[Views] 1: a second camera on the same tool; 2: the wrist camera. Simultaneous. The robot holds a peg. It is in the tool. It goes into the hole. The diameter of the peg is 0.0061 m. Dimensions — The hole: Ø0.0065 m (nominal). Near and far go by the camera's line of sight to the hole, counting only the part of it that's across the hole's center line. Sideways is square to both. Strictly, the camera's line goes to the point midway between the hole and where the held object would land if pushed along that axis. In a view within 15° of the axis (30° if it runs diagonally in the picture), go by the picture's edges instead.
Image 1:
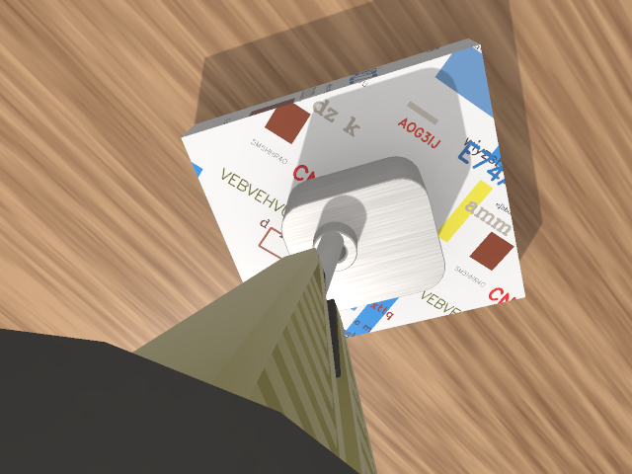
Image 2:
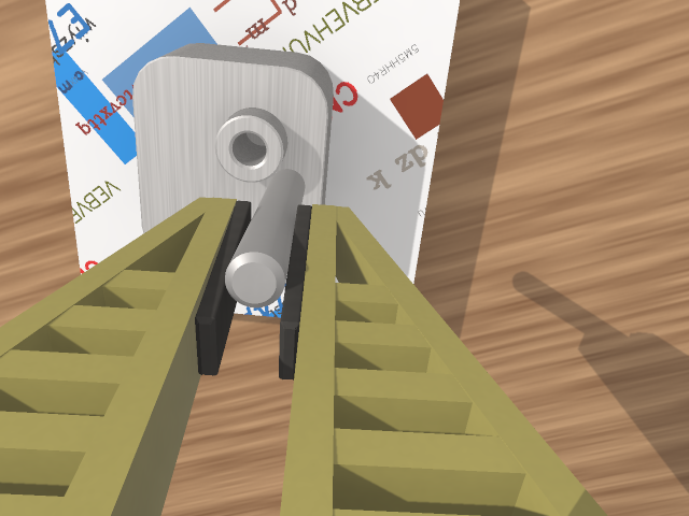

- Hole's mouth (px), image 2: [248, 150]
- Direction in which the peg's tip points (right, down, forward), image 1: [0.20, -0.43, 0.88]
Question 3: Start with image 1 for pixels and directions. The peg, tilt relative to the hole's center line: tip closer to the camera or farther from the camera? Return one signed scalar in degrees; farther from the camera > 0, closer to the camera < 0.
0
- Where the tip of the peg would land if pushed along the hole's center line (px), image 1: [333, 223]
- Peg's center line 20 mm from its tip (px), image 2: [278, 214]
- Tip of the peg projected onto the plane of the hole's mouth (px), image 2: [294, 166]
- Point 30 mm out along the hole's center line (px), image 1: [332, 310]
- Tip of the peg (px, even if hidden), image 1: [333, 239]
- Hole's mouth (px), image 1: [334, 252]
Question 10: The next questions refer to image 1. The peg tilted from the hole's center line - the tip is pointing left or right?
Right
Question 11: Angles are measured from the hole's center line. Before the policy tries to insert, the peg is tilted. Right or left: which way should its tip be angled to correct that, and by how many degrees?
Left, 8 degrees
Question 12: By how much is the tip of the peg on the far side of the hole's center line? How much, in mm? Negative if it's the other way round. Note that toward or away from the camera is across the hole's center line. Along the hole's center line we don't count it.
-9
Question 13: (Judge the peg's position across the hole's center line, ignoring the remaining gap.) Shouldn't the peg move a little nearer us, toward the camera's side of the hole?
No
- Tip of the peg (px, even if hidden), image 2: [288, 185]
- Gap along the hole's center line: 10 mm
